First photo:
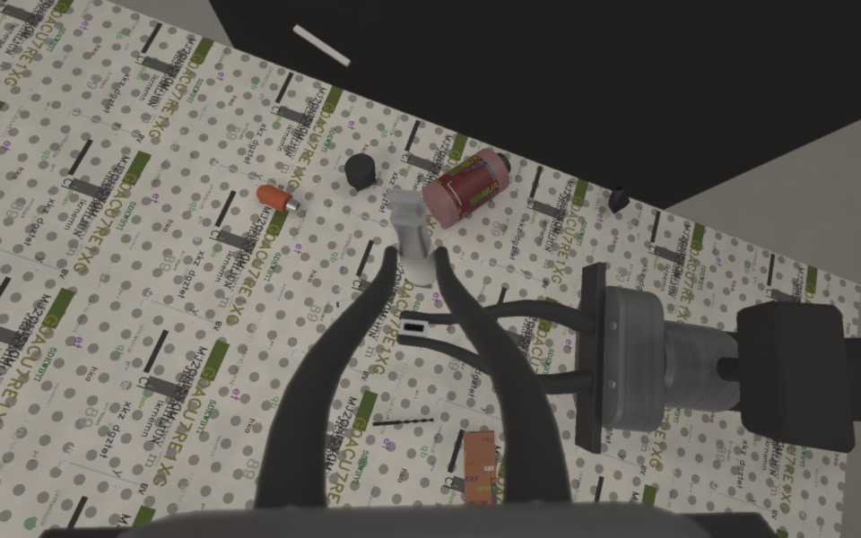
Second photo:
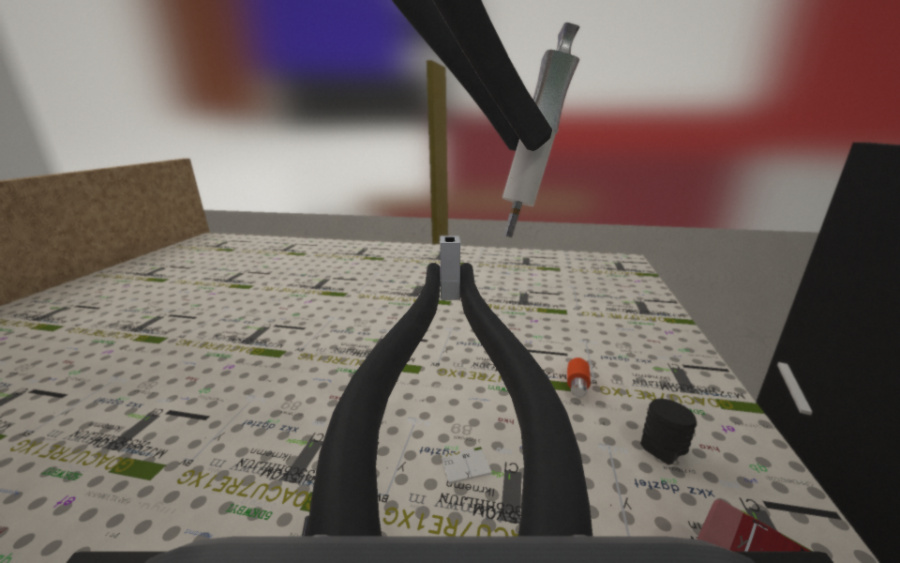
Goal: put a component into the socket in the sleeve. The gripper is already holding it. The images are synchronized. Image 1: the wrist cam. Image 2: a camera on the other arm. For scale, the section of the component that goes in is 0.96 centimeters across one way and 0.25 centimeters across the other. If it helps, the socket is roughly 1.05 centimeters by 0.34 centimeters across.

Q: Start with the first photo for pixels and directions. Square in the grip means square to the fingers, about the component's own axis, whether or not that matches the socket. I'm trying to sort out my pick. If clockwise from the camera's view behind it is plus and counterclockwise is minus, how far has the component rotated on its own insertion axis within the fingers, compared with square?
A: 11°
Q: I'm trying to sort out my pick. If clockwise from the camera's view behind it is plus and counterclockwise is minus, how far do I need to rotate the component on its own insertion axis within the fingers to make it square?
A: -11°
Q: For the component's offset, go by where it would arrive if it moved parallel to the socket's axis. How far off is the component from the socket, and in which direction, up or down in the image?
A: 22.9 mm up
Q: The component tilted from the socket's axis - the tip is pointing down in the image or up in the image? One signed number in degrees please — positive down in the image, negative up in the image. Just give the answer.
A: +16
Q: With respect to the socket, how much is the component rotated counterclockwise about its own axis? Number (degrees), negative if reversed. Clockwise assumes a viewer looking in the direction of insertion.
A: -4
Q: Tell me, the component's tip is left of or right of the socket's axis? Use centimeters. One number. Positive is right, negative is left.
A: +0.53
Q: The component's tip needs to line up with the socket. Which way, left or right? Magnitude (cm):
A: Left, 0.53 cm
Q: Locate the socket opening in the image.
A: (413, 327)
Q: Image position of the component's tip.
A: (423, 285)
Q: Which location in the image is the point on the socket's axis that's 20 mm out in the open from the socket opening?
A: (412, 325)
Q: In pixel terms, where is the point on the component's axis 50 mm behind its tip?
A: (413, 237)
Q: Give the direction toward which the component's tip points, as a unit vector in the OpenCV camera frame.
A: [0.07, 0.47, 0.88]
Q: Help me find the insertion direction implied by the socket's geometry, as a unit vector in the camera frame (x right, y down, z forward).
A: [-0.01, 0.20, 0.98]
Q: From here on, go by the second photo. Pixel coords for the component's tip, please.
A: (507, 236)
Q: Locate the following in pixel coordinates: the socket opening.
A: (449, 239)
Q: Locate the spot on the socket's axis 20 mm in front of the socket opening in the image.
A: (449, 189)
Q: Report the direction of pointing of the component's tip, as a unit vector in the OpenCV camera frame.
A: [-0.26, 0.95, 0.17]
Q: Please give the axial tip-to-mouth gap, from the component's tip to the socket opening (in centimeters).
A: 0.15 cm
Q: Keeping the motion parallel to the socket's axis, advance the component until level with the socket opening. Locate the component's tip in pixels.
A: (507, 240)
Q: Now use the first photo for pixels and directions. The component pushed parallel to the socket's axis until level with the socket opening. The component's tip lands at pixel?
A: (423, 286)
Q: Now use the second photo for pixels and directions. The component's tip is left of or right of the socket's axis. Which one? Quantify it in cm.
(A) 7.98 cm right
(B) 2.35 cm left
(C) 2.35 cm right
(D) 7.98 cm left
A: C
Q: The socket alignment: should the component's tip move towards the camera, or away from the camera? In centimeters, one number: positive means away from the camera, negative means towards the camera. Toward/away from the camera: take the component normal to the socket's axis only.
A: +0.07
